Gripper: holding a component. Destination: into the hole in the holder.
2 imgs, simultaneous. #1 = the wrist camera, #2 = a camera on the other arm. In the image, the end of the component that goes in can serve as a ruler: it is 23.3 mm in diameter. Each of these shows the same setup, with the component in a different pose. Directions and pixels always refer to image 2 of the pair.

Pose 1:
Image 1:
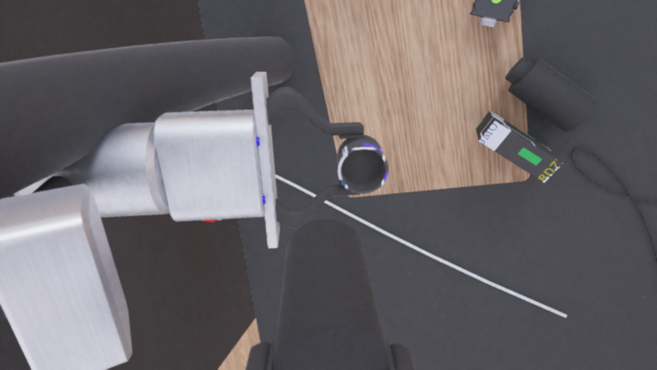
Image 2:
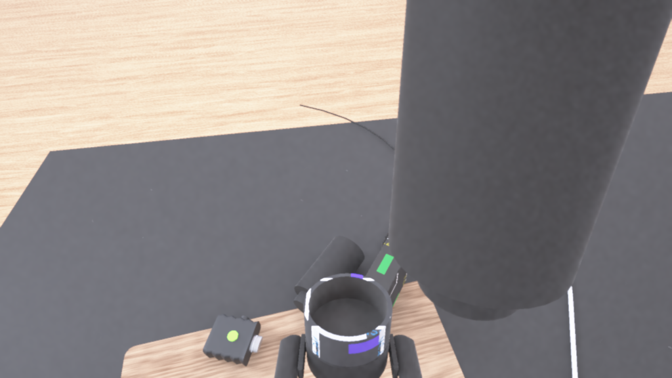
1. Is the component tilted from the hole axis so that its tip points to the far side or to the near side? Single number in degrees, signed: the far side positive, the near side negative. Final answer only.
-2
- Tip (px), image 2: (467, 282)
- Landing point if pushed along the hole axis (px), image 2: (448, 366)

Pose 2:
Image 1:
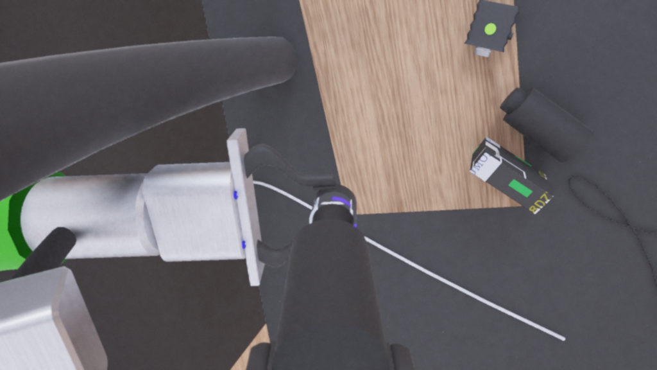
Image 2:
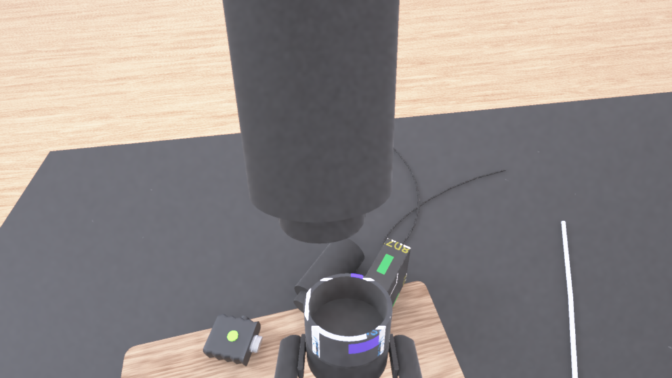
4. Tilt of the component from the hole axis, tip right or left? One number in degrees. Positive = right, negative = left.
1
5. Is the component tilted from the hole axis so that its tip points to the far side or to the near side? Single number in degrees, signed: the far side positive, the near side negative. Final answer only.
-4
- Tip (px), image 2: (322, 221)
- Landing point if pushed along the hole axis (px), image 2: (324, 302)

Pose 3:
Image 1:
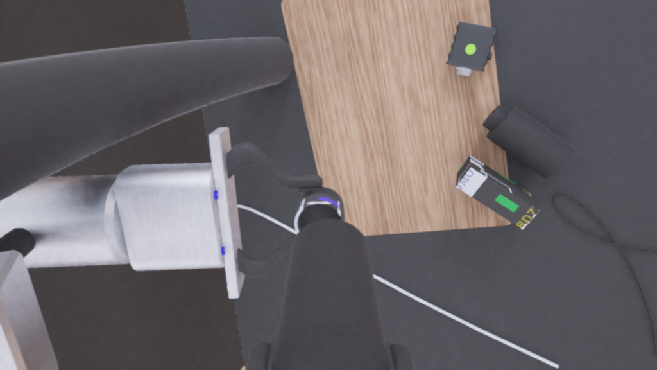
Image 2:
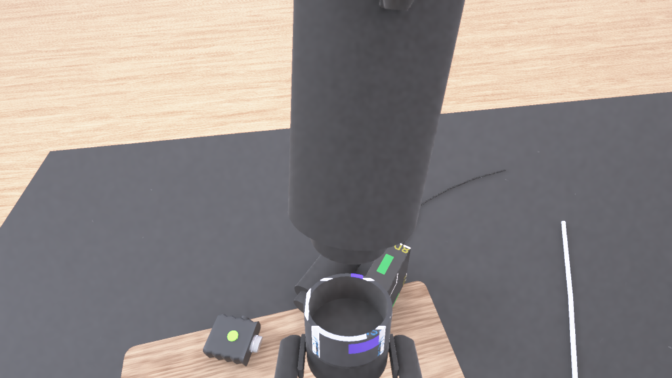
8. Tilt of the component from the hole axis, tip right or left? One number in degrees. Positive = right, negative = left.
-5
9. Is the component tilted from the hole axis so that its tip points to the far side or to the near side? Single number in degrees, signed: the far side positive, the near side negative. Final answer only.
-2
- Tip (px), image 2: (348, 240)
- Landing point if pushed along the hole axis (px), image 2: (347, 289)
